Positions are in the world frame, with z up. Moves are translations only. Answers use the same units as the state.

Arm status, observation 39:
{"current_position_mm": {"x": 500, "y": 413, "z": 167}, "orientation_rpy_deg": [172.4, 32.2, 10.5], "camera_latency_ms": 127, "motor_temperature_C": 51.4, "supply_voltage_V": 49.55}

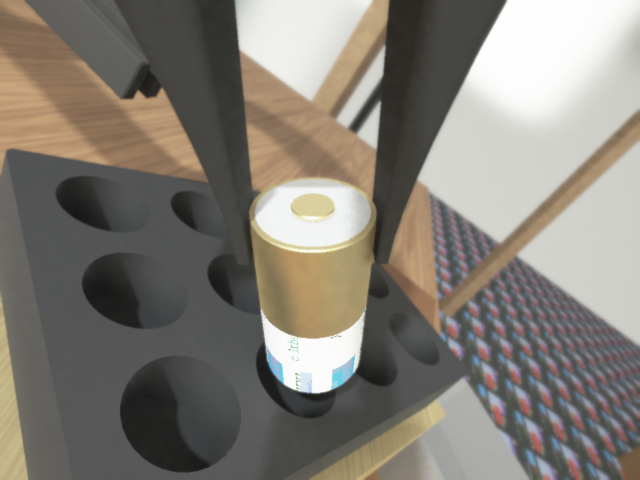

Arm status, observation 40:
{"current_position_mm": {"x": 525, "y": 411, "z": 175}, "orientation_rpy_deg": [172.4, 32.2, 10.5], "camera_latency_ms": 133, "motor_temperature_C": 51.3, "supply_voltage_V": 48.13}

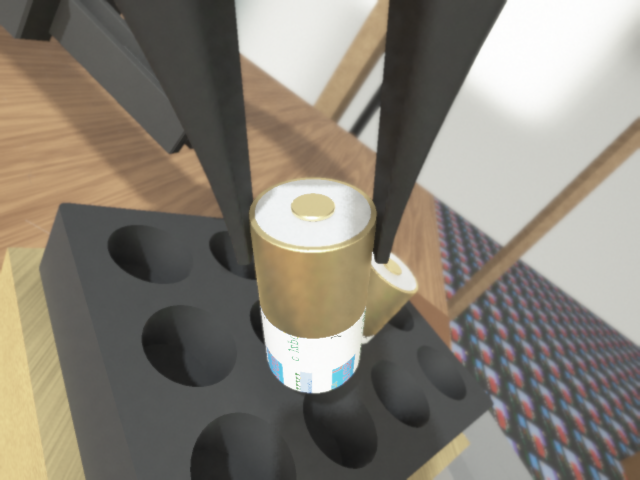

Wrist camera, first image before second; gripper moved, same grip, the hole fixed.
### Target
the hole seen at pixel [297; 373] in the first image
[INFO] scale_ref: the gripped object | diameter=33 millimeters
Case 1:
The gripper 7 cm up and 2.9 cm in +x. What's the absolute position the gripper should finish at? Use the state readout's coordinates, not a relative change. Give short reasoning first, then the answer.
Now at {"x": 525, "y": 411, "z": 175}
Move by {"x": 29, "y": 0, "z": 70}
x: 525 + 29 = 554
y: 411 + 0 = 411
z: 175 + 70 = 245
=> {"x": 554, "y": 411, "z": 245}
